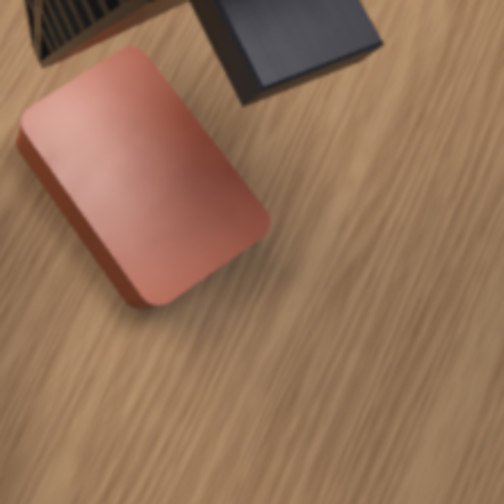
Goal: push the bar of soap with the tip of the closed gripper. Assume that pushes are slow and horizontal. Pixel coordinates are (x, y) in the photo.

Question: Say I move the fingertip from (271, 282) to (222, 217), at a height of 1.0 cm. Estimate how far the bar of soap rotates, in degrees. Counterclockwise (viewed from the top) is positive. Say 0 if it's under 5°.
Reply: 10
